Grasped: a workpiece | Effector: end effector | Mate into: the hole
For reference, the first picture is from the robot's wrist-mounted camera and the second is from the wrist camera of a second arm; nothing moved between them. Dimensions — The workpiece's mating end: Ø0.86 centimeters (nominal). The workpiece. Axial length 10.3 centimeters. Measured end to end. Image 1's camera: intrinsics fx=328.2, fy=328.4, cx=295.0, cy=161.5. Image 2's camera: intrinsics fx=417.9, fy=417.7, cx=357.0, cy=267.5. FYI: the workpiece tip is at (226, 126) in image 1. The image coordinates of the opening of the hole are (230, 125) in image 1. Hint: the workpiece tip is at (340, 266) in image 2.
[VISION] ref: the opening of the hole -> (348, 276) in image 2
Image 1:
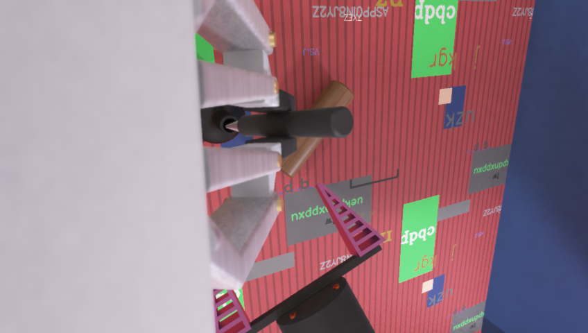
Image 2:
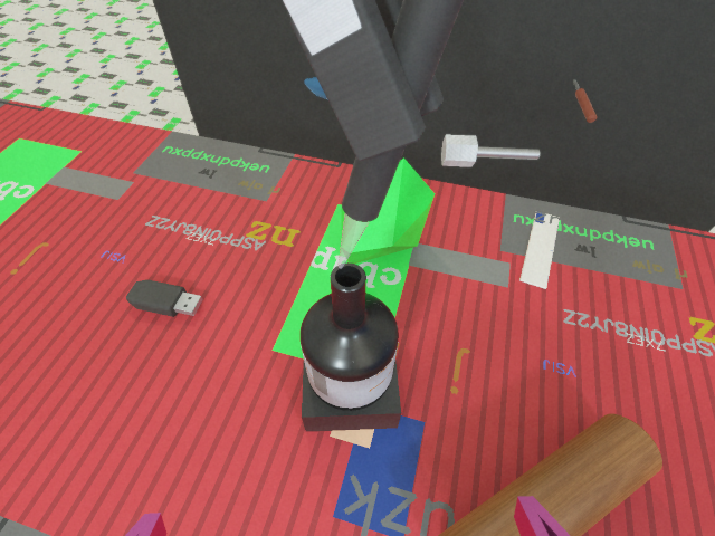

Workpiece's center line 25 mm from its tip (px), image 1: (245, 125)
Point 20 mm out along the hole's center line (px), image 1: (238, 131)
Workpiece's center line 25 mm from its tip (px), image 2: (359, 211)
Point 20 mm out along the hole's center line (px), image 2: (347, 238)
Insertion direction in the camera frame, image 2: [-0.01, 0.61, 0.79]
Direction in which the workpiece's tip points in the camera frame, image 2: [-0.26, 0.66, 0.71]
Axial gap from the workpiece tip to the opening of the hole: 4 mm
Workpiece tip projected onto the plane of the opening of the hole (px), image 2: (340, 273)
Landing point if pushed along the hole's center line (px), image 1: (225, 125)
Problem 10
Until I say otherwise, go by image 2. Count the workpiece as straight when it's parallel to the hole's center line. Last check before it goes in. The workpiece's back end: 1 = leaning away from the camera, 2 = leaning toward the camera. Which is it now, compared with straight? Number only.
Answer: 1
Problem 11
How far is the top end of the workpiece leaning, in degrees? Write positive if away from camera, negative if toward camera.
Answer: +5°
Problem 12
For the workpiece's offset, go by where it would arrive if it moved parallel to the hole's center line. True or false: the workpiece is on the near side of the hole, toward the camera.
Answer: False
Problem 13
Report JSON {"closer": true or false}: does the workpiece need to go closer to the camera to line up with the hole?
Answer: {"closer": true}
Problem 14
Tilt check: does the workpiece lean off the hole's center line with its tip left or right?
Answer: Left
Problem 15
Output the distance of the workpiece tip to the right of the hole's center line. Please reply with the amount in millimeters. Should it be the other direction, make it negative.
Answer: -3
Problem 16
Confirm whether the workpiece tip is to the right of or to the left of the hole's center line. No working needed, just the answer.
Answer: Left
